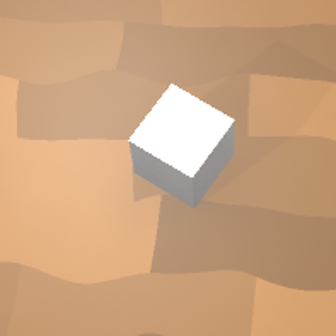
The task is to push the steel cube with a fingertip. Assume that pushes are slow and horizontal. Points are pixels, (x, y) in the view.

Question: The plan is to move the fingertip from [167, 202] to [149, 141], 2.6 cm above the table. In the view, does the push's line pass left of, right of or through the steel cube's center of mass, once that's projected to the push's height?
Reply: Left of it

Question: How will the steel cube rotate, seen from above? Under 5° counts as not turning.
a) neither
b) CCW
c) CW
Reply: c
